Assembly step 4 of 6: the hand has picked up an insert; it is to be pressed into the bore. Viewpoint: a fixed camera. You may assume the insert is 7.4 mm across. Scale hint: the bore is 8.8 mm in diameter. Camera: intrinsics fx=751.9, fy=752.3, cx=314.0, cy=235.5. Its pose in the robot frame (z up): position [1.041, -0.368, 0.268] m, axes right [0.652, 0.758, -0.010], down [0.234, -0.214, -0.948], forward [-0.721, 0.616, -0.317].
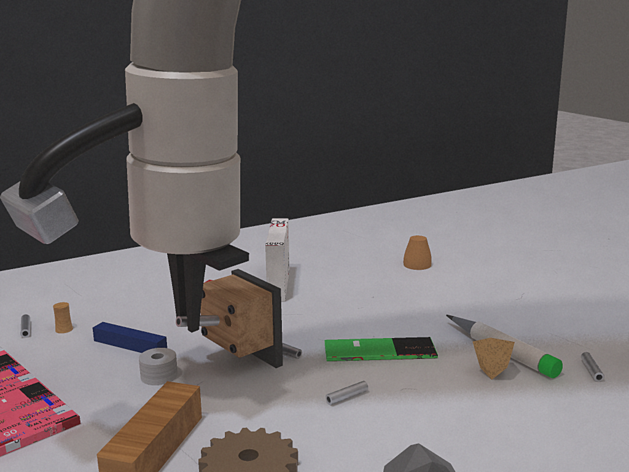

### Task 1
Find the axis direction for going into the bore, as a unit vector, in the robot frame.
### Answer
[0.00, 1.00, 0.00]
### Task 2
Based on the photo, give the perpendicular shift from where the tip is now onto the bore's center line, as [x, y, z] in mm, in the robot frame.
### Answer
[-0.6, 0.0, -3.6]
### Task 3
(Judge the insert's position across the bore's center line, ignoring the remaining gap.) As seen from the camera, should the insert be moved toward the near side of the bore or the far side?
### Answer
far
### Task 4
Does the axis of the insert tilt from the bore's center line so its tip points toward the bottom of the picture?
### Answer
Yes
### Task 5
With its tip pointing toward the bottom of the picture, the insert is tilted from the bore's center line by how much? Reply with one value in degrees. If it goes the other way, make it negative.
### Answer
+13
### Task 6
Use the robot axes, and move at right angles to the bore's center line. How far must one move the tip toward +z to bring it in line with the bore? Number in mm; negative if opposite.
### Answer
-4
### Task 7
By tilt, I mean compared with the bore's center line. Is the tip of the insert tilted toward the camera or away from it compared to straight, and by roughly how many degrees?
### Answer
Away from the camera, 8°
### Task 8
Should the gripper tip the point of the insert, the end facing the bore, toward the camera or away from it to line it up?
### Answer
Toward the camera
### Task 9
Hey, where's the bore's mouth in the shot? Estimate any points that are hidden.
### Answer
(227, 321)
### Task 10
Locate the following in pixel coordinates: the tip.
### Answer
(216, 320)
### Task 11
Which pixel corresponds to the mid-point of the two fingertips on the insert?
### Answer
(188, 327)
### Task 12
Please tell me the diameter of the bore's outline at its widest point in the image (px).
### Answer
12 px
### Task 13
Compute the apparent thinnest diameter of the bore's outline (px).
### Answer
6 px
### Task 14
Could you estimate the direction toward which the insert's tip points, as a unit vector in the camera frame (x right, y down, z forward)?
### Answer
[0.73, 0.05, 0.69]
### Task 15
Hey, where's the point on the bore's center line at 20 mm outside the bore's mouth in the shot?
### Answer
(202, 329)
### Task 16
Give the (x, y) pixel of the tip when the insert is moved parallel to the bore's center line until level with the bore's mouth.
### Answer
(227, 316)
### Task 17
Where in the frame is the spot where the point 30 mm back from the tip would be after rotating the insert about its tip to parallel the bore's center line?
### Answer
(179, 332)
